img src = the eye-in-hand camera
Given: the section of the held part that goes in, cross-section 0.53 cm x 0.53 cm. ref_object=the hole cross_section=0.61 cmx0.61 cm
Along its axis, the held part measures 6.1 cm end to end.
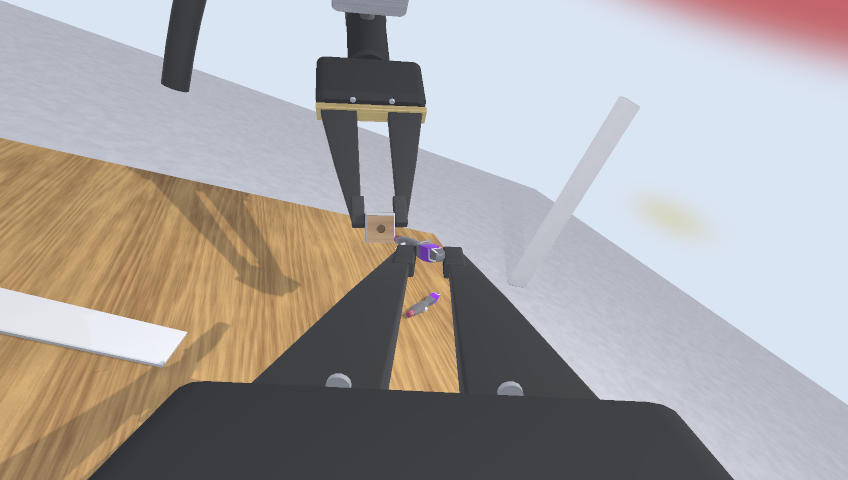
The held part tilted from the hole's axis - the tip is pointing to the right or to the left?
Left
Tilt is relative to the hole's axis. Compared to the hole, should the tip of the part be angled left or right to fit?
Right.
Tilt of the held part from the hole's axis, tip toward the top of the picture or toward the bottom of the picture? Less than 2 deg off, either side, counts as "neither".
neither
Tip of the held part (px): [397, 239]
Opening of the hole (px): [380, 229]
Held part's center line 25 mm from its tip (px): [412, 245]
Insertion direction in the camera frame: [-0.17, -0.16, 0.97]
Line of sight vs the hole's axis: 7 deg
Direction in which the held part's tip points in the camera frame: [-0.39, -0.17, 0.91]
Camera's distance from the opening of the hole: 26.9 cm
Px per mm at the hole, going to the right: 1.4
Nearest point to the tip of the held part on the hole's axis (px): [385, 236]
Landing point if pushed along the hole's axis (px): [391, 231]
